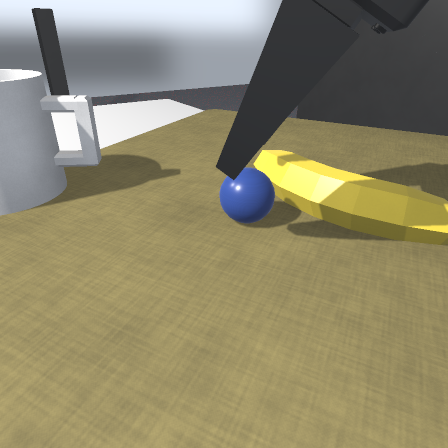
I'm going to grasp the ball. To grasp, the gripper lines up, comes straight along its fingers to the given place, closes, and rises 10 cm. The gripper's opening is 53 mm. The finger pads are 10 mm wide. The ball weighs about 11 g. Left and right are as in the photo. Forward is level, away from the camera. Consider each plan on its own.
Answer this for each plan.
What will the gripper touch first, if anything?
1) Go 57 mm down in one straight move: The banana
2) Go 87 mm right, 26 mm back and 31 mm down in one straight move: The banana
